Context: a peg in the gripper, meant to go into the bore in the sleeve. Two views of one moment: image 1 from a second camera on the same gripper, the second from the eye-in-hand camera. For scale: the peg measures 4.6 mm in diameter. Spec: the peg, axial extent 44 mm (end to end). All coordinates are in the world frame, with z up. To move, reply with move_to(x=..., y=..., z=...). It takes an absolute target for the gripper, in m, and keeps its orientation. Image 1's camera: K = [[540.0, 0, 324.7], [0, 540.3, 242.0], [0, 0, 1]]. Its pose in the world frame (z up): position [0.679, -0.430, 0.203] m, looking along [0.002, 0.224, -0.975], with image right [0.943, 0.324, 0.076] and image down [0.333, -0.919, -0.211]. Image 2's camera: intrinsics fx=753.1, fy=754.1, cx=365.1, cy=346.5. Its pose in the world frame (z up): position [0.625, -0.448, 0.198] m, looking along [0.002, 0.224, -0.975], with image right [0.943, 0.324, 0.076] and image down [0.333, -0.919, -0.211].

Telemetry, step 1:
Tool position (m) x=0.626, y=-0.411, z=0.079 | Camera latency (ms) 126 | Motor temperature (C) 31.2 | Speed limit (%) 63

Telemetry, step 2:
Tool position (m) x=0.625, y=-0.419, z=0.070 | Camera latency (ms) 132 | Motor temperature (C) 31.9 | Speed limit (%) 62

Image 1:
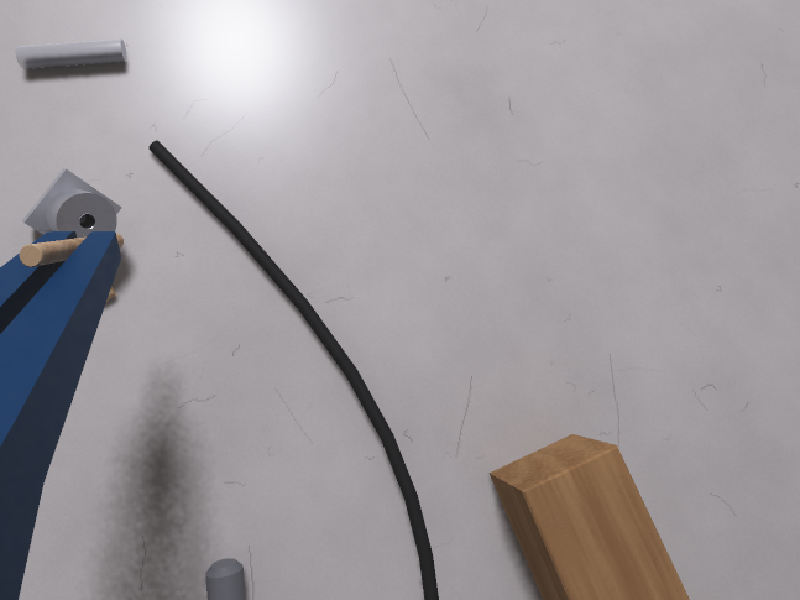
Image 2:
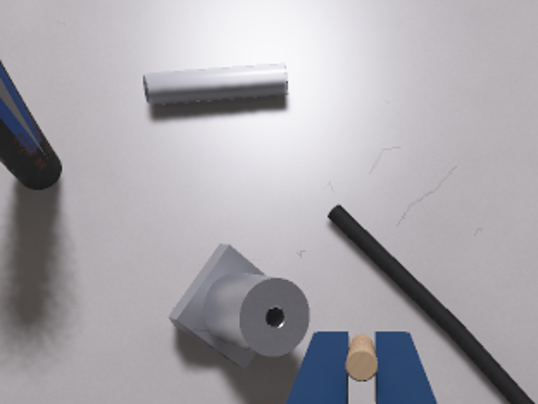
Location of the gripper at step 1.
x=0.626, y=-0.411, z=0.079
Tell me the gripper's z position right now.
0.070
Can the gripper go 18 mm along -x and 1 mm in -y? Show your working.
Now at x=0.625, y=-0.419, z=0.070
Move by x=-0.018, y=-0.001, z=0.000
x: 0.625 - 0.018 = 0.607
y: -0.419 - 0.001 = -0.420
z: 0.070 + 0.000 = 0.070
Final answer: move_to(x=0.607, y=-0.420, z=0.070)
